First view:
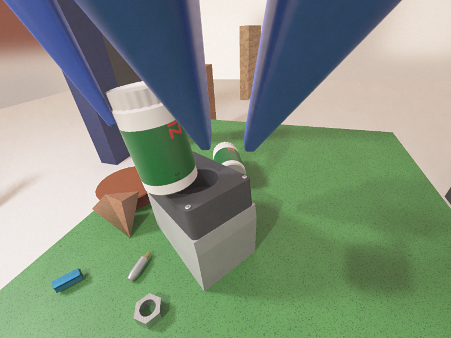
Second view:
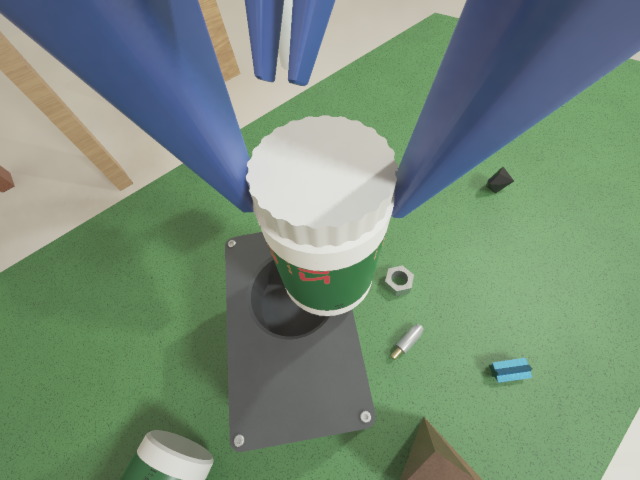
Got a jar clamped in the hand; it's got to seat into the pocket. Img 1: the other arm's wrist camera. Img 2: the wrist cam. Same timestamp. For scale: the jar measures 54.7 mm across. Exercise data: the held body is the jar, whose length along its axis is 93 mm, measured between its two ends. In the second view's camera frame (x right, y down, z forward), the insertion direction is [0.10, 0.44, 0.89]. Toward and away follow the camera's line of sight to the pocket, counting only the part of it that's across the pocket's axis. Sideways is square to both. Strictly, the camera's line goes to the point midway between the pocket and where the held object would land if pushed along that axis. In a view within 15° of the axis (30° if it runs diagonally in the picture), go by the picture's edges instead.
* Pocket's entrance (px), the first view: [193, 179]
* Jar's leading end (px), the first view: [171, 179]
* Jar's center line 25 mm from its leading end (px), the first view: [164, 158]
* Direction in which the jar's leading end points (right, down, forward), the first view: [0.15, 0.84, 0.52]
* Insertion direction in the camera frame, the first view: [0.13, 0.88, 0.45]
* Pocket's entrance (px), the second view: [291, 291]
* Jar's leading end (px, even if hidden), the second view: [327, 272]
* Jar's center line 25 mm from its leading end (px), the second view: [326, 254]
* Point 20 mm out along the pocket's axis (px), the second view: [285, 282]
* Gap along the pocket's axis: 12.6 mm
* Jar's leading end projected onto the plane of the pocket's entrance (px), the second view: [328, 279]
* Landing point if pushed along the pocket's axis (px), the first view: [174, 189]

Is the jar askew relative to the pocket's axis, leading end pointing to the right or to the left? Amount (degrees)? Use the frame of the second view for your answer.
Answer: 4 degrees left

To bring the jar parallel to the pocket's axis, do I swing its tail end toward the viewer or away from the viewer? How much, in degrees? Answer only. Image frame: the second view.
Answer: 2 degrees toward

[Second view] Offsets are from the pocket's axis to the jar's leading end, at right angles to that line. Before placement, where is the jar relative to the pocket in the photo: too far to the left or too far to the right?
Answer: It's too far to the right.

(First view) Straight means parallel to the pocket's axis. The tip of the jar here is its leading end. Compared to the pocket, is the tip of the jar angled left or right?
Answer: Right.

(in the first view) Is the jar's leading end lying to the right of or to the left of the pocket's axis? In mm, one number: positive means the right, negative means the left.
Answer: -22.6

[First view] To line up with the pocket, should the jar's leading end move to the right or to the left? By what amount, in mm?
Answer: 22.6 mm right
